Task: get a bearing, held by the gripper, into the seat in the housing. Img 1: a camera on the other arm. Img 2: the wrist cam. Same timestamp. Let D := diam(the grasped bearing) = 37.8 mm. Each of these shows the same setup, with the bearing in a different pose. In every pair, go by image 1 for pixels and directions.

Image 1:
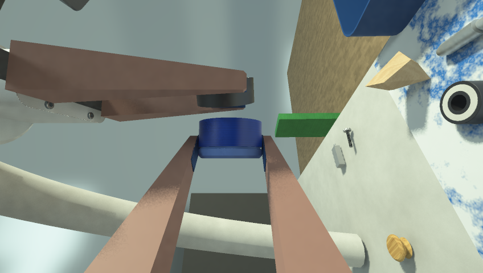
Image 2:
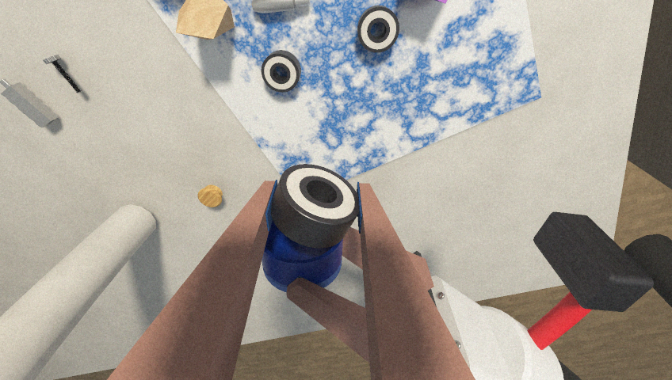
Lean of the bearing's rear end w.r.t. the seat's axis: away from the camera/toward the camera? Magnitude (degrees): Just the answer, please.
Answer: 21° toward

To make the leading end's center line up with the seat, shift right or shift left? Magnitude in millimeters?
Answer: 3 mm right

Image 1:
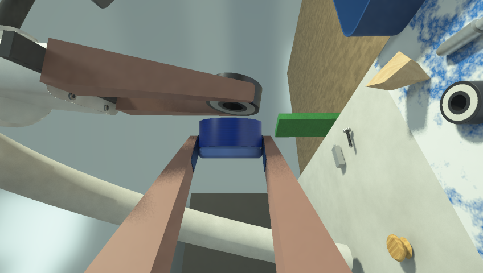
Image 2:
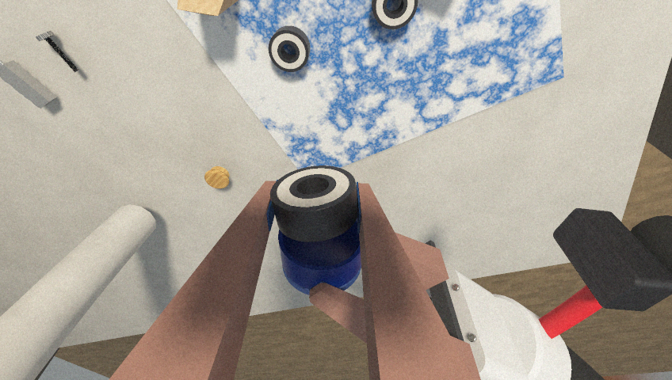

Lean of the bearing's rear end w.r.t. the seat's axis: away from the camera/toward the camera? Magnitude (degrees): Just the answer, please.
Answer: 7° away

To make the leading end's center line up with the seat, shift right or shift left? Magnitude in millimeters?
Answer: 1 mm left

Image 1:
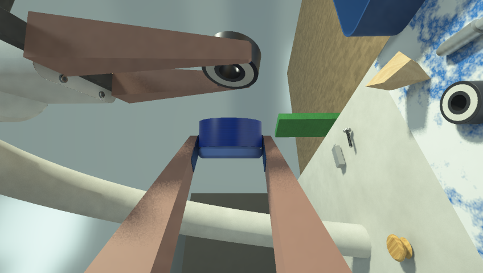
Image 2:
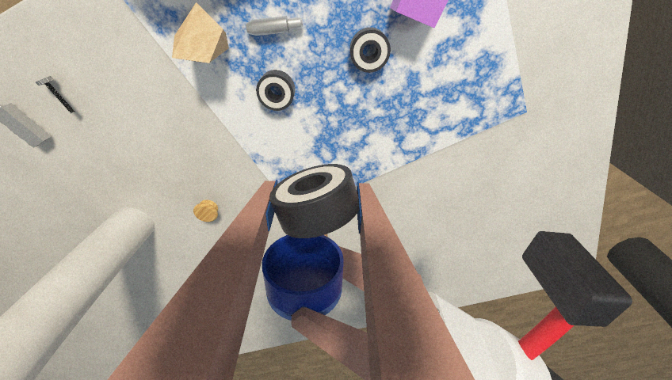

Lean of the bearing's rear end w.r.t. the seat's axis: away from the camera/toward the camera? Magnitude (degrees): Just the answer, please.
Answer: 17° away

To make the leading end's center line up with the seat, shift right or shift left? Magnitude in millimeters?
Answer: 1 mm right

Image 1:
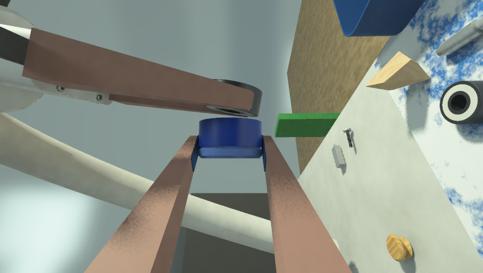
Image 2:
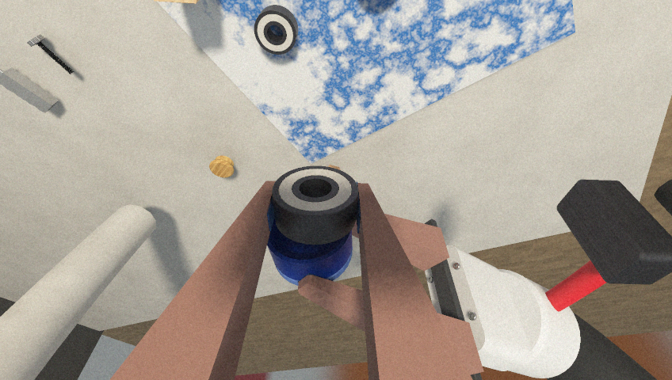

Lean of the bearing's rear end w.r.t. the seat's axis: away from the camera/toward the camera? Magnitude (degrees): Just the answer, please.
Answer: 6° toward

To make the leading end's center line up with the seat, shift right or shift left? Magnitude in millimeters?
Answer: 0 mm

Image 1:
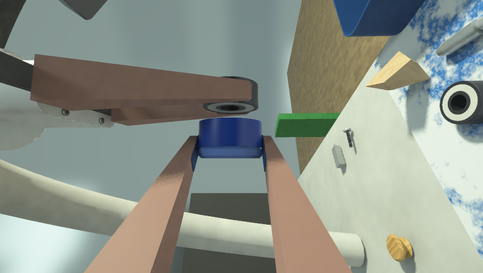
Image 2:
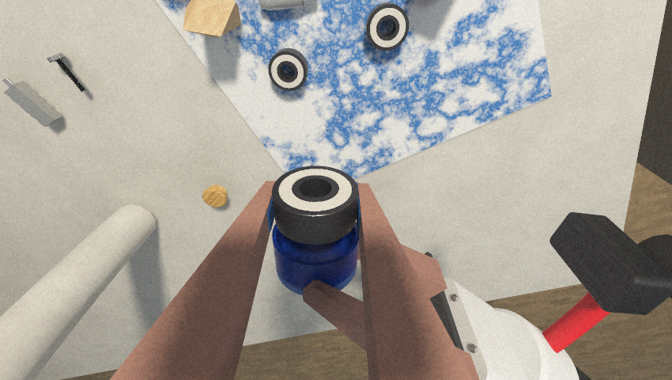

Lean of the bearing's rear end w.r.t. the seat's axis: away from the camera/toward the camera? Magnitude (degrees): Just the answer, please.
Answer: 0°

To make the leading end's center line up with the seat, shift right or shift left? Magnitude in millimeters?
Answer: 0 mm

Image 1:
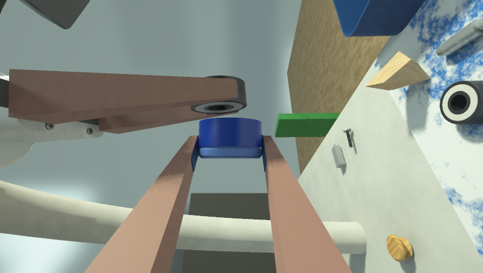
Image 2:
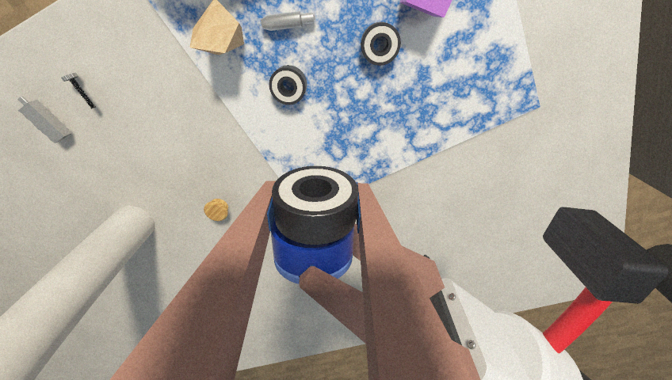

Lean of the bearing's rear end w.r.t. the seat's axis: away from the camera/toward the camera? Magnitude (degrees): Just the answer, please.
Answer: 0°

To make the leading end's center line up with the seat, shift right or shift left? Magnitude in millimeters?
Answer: 8 mm right
